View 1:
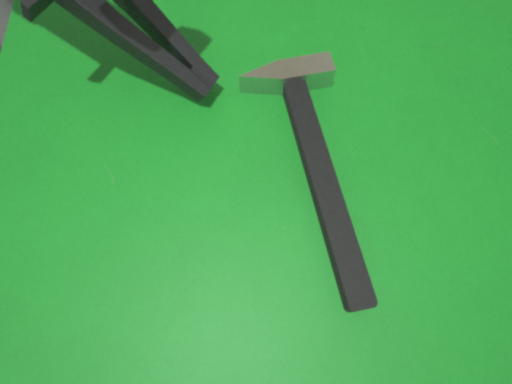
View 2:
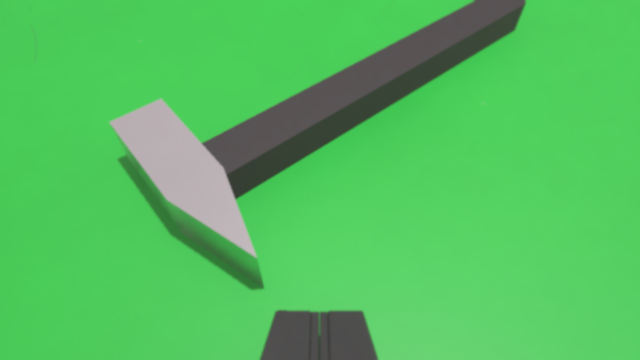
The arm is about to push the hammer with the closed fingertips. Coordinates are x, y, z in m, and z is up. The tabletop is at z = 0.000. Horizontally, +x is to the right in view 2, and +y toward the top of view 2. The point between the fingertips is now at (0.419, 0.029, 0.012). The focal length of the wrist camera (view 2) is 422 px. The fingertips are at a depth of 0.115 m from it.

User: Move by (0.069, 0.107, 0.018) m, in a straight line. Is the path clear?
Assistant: Yes.

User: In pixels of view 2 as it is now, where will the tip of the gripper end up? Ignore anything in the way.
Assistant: (492, 51)

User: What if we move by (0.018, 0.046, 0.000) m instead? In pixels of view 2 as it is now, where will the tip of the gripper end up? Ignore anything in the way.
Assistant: (373, 200)
